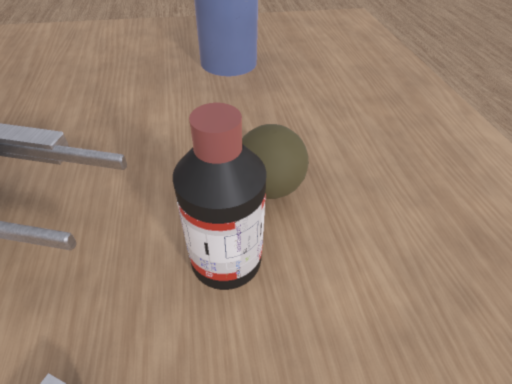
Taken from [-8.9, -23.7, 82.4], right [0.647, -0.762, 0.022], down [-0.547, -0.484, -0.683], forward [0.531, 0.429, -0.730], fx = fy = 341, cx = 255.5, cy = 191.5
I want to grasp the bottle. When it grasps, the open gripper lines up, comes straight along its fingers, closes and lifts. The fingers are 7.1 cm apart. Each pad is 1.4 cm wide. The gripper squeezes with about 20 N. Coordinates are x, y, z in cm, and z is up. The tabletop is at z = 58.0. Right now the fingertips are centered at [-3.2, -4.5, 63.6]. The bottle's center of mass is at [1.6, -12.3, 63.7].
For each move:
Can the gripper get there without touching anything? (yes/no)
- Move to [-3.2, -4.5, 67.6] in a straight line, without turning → yes
